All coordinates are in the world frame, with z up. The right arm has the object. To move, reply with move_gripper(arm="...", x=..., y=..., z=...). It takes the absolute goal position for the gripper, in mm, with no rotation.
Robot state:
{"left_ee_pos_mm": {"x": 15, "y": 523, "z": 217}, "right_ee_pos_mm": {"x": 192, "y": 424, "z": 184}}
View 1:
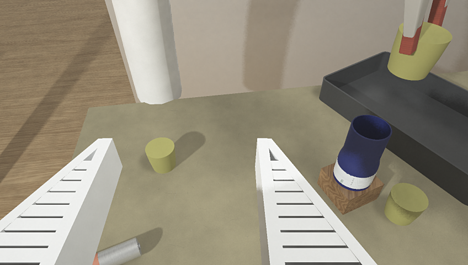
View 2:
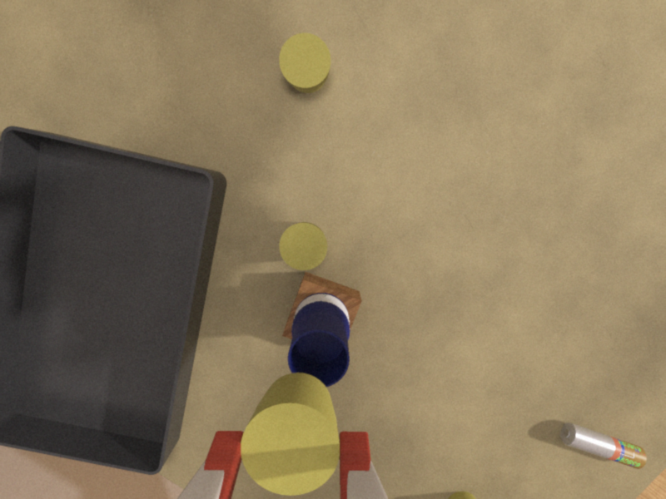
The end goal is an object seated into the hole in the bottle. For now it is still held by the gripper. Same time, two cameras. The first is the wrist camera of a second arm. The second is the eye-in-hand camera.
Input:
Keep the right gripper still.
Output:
move_gripper(arm="right", x=192, y=424, z=184)
